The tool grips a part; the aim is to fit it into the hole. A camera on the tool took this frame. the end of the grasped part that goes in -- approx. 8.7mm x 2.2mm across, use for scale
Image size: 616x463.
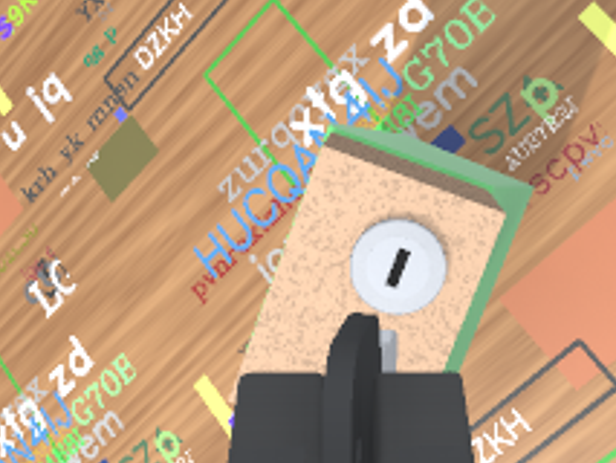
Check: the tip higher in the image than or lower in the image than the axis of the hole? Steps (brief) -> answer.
Tip at (391, 341), hole at (397, 268)
Gap along the axis ≈ 59.3 mm
Pushed straight in, it lands at (389, 259)
Its miss has a component of 8.9 px toward the top of the picture
Scale that way ≈ 4.29 px/mm
Offset = 8.9 / 4.29 = 2.1 mm
Answer: Higher
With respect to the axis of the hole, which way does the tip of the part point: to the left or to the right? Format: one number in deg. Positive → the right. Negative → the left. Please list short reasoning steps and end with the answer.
Tip at (391, 341)
30 mm back along its center line: (364, 405)
If it were straight, that would be at (392, 414)
The difference has a component of 28.3 px to the left
At about 7.77 px/mm, that's 28.3 / 7.77 = 3.6 mm
Its rear end leans asin(3.6 / 30) = 7° that way, so its tip points to the right
Answer: +7
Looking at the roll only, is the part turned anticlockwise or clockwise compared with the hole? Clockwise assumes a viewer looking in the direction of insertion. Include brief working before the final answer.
Across its tip, its midline runs from (384, 340) to (397, 341)
Matched to the hole, that would run from (384, 338) to (397, 343)
So it's rolled about 21° anticlockwise
Answer: Anticlockwise
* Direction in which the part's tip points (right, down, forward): [0.17, -0.10, 0.98]
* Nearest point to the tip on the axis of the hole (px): (403, 353)
